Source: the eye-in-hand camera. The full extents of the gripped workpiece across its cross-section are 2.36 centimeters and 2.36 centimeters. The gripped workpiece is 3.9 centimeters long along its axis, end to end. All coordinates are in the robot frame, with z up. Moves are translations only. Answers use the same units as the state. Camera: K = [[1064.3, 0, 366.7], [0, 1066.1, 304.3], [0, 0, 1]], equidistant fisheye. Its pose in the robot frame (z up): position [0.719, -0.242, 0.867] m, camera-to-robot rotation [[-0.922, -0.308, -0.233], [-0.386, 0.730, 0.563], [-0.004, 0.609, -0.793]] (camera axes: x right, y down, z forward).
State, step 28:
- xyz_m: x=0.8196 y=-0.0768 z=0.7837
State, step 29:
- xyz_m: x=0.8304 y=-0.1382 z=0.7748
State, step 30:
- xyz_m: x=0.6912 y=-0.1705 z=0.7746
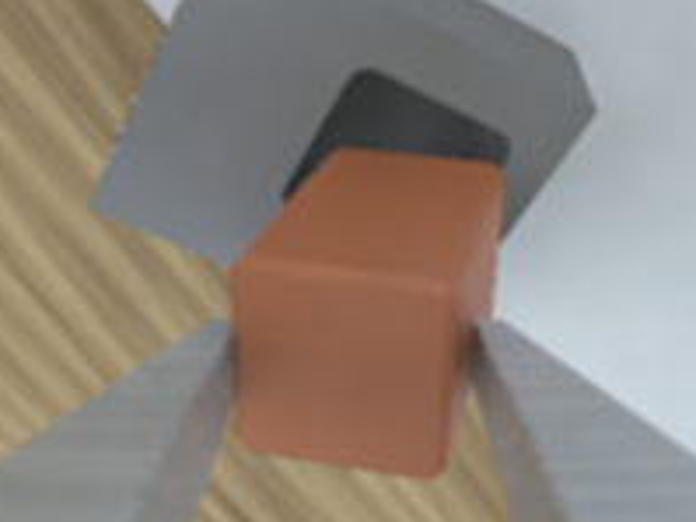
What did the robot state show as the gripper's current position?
x=0.6912 y=-0.1705 z=0.7746

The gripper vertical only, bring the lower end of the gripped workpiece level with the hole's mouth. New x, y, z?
x=0.6912 y=-0.1705 z=0.7700

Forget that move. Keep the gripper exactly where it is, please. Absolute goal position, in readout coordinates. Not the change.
x=0.6912 y=-0.1705 z=0.7746

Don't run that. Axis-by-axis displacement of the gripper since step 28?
x=-0.1284 y=-0.0937 z=-0.0091
